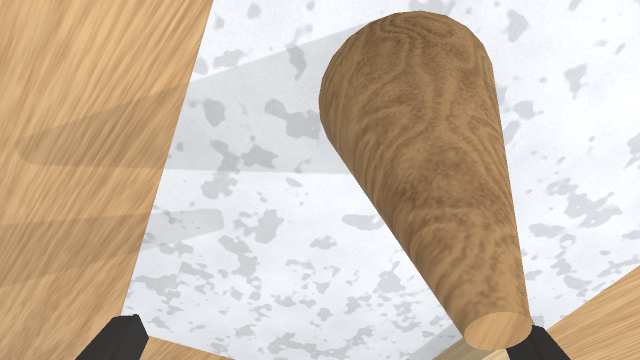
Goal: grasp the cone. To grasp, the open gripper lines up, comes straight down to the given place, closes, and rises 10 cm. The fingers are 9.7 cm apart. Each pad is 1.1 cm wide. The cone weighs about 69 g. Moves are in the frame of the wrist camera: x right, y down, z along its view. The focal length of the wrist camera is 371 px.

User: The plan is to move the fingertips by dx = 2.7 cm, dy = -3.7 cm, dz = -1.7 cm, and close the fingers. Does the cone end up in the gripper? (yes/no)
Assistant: yes

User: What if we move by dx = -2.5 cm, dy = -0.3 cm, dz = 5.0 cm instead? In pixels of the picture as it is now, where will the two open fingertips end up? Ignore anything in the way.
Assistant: (140, 268) and (381, 273)

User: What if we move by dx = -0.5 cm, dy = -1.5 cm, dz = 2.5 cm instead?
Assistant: (163, 252) and (454, 258)

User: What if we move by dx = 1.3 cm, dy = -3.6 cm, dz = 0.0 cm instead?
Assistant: (193, 192) and (559, 198)

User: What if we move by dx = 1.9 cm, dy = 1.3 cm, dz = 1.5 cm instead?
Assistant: (227, 348) and (545, 356)

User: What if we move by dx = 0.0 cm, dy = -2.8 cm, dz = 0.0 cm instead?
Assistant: (144, 221) and (509, 227)

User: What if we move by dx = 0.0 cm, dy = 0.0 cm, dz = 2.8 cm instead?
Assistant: (183, 293) and (467, 300)
